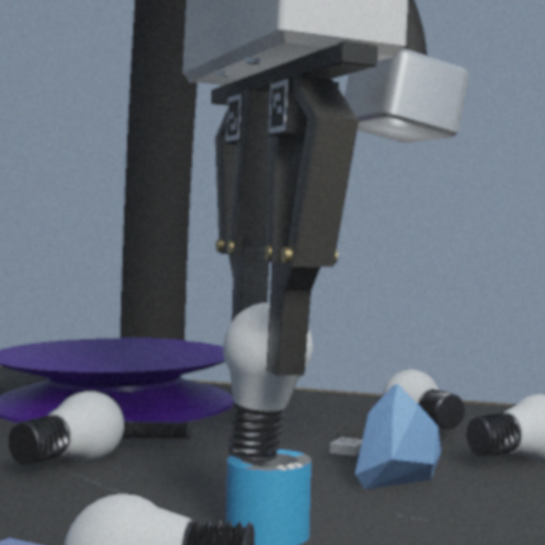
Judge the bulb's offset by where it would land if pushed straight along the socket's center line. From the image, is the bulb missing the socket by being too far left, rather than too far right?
Yes
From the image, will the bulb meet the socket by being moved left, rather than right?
No
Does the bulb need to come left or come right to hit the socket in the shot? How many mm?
Right, 5.5 mm
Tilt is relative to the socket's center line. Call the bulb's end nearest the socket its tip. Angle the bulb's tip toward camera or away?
toward
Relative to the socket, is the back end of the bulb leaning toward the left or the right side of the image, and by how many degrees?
Toward the right side, 7 degrees
